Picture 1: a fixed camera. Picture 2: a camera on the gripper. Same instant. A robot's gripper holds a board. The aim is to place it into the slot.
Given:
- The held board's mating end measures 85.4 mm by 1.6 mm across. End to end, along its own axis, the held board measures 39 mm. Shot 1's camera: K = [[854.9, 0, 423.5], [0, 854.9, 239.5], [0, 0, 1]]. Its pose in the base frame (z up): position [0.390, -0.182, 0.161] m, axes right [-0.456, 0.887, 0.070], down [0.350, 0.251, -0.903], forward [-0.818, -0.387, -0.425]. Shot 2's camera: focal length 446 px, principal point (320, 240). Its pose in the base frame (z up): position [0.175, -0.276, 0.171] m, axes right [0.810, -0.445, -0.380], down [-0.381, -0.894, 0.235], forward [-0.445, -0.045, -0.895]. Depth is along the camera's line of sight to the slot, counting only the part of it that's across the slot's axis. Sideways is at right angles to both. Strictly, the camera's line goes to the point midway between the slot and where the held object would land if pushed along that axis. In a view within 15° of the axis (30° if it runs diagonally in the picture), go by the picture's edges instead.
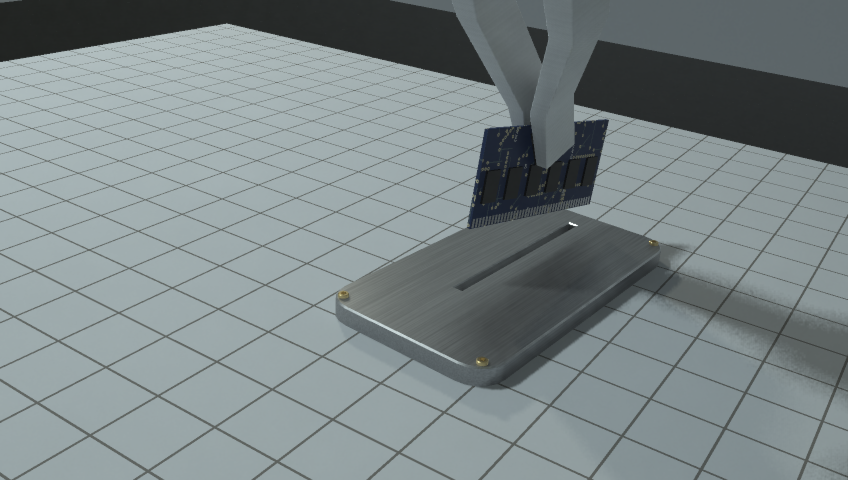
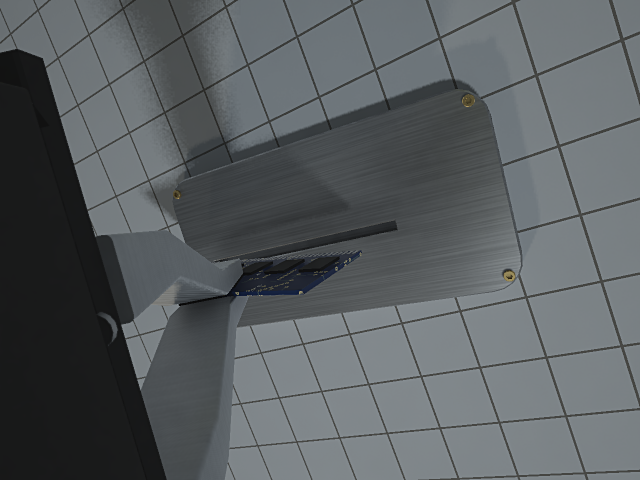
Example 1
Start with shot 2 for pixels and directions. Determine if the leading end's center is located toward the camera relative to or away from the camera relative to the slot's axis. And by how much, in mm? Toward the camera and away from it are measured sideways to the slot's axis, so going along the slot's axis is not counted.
Away, 6.1 mm
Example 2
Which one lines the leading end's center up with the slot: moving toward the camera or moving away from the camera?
Toward
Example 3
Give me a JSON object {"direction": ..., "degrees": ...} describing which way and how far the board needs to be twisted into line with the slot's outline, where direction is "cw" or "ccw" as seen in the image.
{"direction": "ccw", "degrees": 5}
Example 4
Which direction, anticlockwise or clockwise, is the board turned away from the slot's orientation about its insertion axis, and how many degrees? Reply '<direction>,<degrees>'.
clockwise,5
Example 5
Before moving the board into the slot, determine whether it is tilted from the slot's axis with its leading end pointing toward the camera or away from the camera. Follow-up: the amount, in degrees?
Toward, 8°
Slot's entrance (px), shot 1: (520, 253)
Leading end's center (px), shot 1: (533, 215)
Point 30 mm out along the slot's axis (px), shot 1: (529, 186)
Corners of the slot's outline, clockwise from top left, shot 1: (454, 286), (569, 222), (576, 225), (462, 290)
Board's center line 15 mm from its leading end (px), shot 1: (540, 180)
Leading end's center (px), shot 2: (265, 259)
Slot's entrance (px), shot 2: (296, 247)
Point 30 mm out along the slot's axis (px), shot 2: (260, 267)
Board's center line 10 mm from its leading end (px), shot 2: (250, 267)
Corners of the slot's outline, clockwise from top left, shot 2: (214, 261), (394, 220), (396, 230), (216, 269)
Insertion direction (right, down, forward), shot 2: [0.38, -0.23, 0.89]
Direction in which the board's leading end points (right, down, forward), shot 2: [0.50, -0.26, 0.83]
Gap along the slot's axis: 15.5 mm
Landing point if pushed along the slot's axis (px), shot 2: (283, 249)
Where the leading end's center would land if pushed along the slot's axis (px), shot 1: (528, 249)
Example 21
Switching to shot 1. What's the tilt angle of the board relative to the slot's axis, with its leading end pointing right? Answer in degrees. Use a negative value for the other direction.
-4
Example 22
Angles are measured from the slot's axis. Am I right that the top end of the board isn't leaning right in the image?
No
